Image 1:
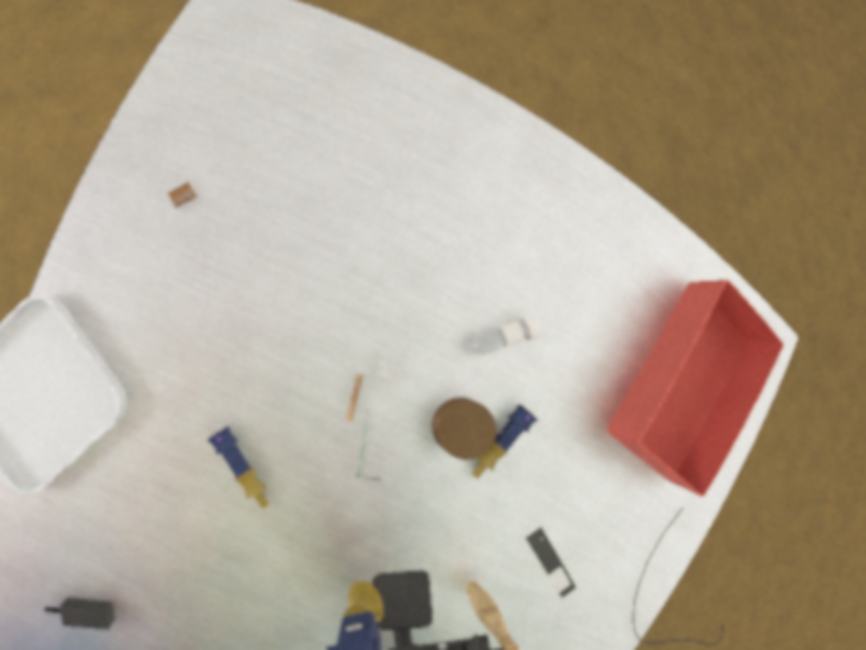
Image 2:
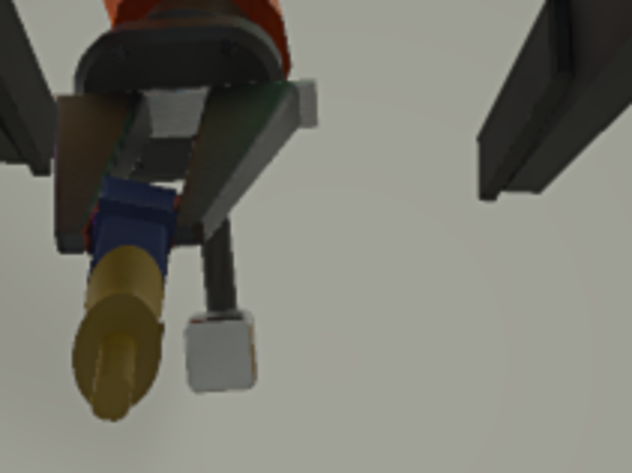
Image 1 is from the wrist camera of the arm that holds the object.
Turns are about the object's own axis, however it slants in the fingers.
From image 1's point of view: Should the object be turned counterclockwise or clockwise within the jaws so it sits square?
clockwise
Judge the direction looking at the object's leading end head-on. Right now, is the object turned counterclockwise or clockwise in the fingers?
clockwise
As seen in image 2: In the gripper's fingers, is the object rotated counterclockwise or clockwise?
clockwise
